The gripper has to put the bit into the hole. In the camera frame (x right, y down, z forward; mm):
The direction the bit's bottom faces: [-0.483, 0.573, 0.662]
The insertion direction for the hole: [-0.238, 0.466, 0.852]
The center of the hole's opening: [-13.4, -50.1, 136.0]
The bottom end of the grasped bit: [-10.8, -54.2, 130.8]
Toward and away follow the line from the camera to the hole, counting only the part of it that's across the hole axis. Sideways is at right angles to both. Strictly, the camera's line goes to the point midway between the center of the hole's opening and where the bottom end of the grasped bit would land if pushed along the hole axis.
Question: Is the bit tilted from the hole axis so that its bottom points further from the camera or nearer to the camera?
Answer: Nearer

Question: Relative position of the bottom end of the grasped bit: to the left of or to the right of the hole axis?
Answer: Right

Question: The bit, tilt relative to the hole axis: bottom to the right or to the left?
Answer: Left

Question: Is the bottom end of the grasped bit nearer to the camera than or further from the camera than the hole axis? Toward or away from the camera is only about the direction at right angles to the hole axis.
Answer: Further
